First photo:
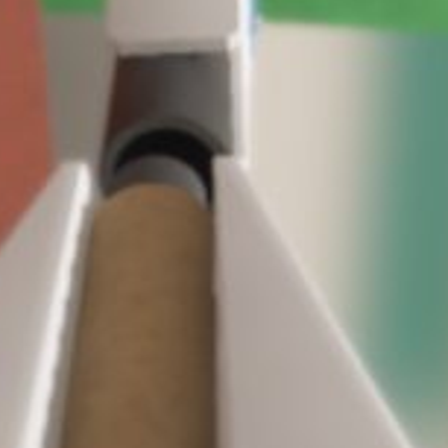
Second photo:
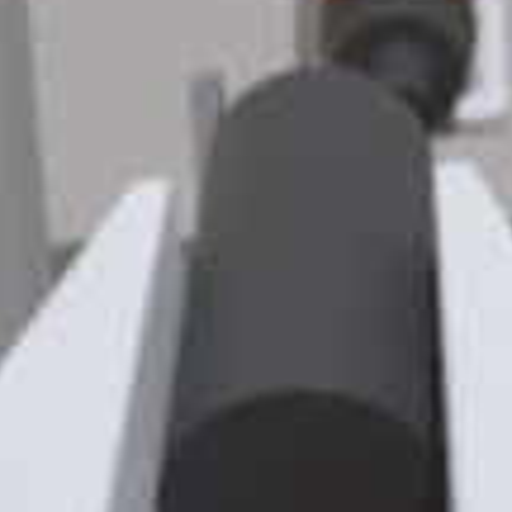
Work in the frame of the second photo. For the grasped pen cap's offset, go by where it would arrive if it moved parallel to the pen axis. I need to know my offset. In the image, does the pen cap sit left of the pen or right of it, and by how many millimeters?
Left of it, 6 mm
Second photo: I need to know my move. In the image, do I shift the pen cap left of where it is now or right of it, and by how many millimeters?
Right of it, 6 mm
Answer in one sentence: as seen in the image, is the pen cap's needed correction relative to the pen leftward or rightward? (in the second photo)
Its needed correction is rightward.
